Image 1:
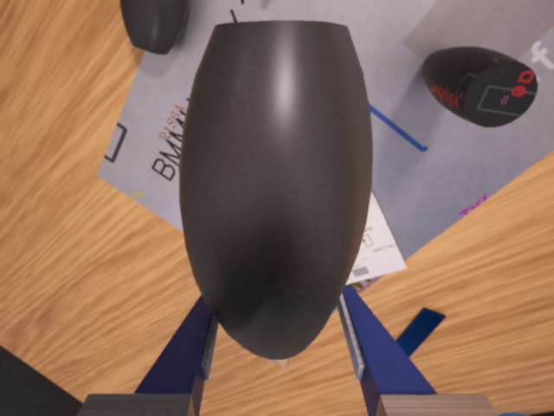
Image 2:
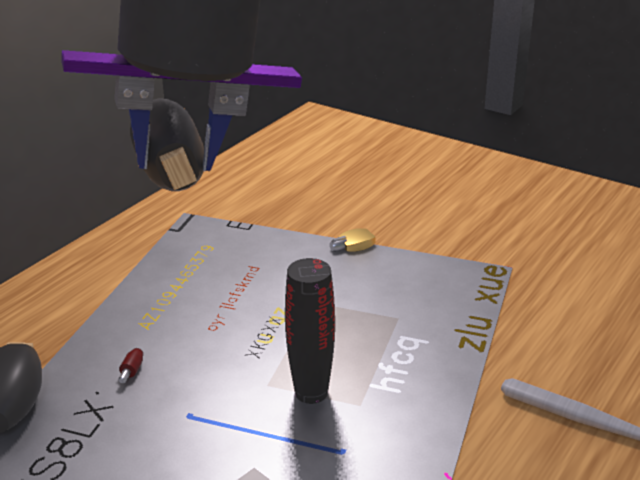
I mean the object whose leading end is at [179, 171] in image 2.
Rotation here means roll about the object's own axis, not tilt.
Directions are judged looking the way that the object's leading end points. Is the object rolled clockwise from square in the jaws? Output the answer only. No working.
yes

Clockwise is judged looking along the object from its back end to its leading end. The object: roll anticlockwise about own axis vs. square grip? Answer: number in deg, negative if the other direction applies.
-27.2

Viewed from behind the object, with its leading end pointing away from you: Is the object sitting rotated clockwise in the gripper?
yes

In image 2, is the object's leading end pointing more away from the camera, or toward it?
toward
